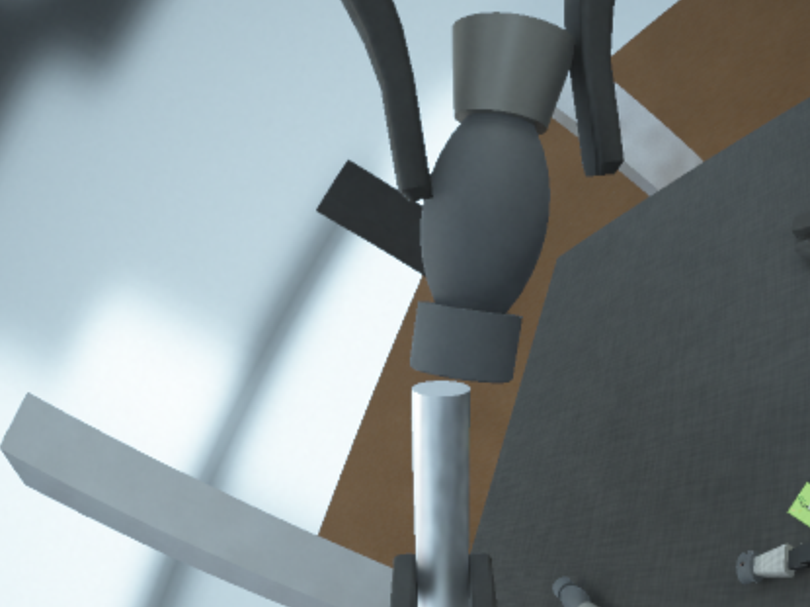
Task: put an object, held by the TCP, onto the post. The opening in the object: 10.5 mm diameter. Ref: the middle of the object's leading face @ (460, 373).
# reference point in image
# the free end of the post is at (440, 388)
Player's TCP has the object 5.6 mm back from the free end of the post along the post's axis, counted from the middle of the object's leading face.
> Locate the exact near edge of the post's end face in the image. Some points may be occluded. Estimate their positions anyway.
(440, 396)
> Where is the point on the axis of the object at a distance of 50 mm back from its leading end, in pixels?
(510, 62)
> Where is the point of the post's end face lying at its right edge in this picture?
(470, 388)
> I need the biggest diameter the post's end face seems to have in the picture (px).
58 px
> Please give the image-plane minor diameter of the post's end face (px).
16 px
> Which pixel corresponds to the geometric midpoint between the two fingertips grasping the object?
(512, 185)
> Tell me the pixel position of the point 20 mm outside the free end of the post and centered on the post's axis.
(441, 273)
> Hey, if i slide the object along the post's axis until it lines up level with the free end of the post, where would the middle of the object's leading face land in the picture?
(460, 407)
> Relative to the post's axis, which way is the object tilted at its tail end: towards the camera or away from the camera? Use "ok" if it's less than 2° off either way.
Away
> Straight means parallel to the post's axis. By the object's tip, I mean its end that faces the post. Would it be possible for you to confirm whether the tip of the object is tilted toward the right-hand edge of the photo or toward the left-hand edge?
It is tilted toward the left-hand edge.
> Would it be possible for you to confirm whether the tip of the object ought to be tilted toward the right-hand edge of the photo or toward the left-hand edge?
It ought to be tilted toward the right-hand edge.
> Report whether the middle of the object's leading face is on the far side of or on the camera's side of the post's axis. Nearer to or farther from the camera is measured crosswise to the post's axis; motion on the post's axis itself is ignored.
Camera's side
